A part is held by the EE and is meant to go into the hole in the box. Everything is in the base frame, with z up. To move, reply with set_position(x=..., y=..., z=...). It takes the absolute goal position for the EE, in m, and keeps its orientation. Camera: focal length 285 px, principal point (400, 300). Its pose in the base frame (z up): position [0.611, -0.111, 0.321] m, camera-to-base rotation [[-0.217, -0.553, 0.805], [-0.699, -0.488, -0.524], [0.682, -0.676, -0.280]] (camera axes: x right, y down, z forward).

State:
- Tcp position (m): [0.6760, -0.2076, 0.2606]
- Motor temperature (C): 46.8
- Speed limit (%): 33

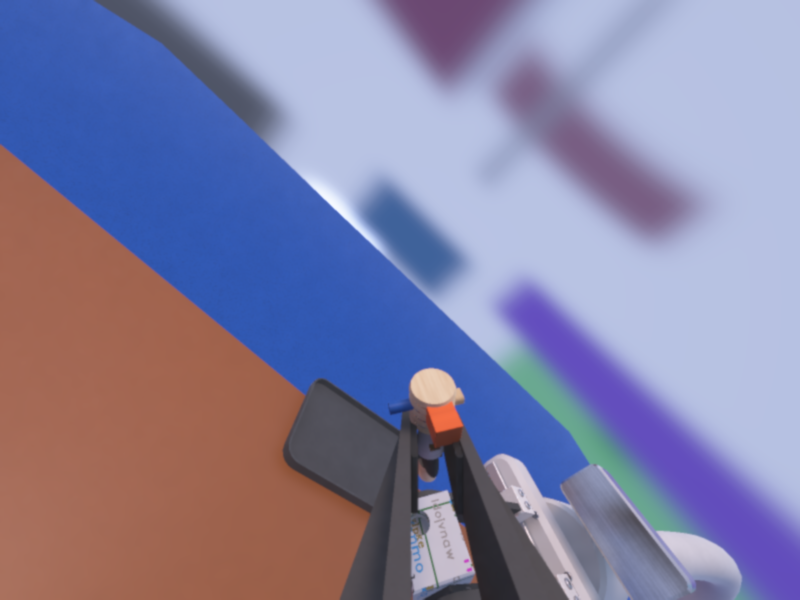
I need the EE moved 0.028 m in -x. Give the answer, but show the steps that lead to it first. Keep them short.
Now at [0.6760, -0.2076, 0.2606]
Move by [-0.0280, 0.0000, 0.0000]
x: 0.6760 - 0.0280 = 0.6480
y: -0.2076 + 0.0000 = -0.2076
z: 0.2606 + 0.0000 = 0.2606
Final answer: set_position(x=0.6480, y=-0.2076, z=0.2606)
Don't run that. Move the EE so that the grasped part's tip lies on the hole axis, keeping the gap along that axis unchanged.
set_position(x=0.6642, y=-0.2028, z=0.2557)
